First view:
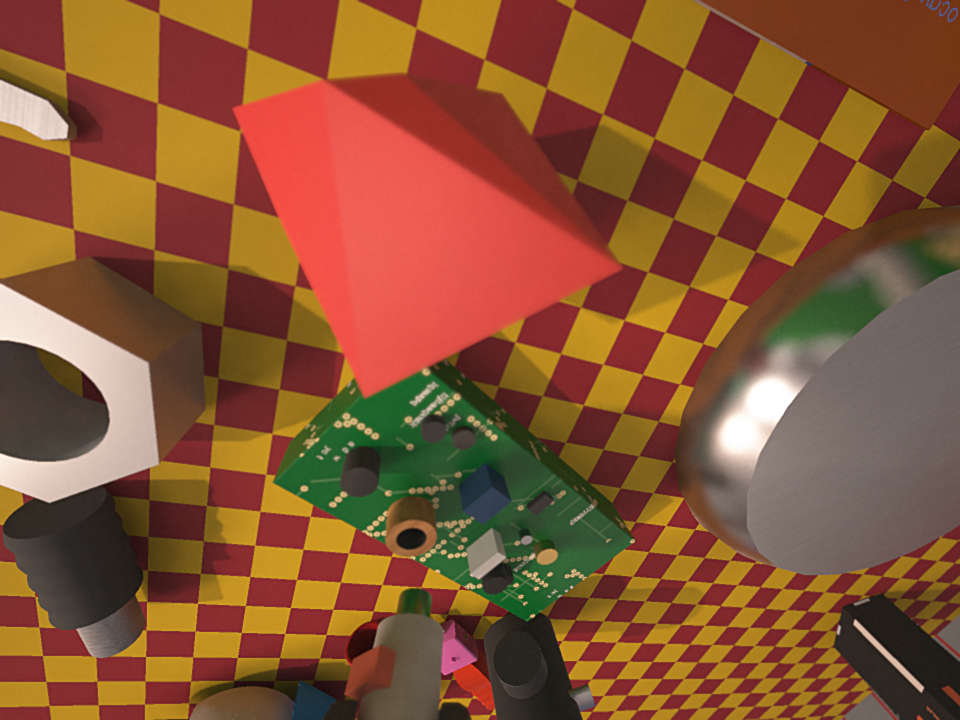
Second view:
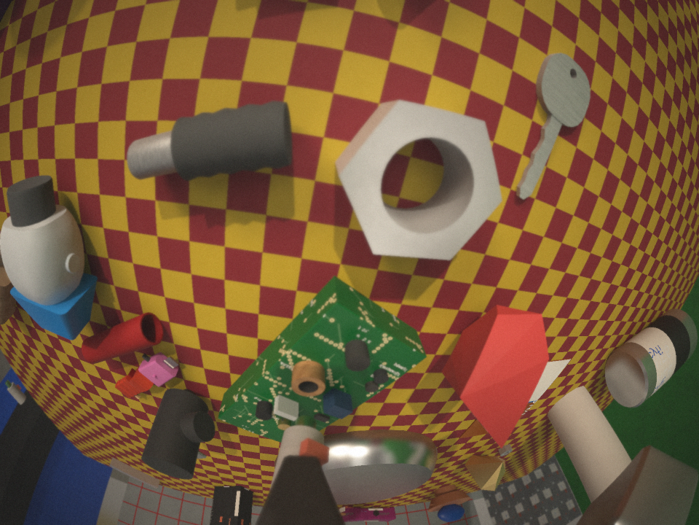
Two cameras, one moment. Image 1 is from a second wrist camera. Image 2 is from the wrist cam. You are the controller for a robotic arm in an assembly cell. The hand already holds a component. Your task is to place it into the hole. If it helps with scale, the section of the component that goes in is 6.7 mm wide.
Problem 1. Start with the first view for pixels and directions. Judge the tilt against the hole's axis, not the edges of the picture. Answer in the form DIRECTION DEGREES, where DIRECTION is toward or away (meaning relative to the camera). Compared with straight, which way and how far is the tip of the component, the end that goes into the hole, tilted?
toward 5.2

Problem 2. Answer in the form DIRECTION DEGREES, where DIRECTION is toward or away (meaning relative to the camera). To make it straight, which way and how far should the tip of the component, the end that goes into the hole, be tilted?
away 5.2

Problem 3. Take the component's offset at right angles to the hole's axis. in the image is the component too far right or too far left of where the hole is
too far right

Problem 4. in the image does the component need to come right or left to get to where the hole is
left

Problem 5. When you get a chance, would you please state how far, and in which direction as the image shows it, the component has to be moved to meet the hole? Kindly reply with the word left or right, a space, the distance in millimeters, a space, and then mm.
left 0.7 mm

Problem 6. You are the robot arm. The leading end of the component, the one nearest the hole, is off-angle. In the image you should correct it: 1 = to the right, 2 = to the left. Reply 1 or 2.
2

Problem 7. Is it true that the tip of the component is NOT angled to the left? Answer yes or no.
yes

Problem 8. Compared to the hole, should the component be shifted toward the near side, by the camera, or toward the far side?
Toward the near side, 0.7 mm.

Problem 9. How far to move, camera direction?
0.7 mm toward the camera.

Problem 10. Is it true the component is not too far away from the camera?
No
